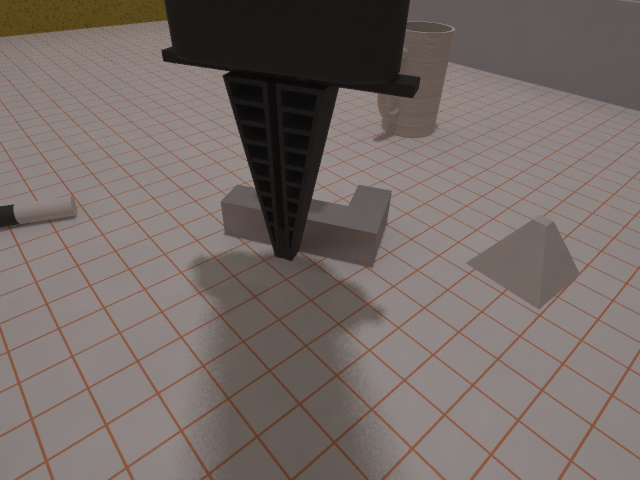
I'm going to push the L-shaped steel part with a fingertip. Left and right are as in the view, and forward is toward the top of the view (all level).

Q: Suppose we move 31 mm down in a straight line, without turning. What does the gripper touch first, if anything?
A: The table
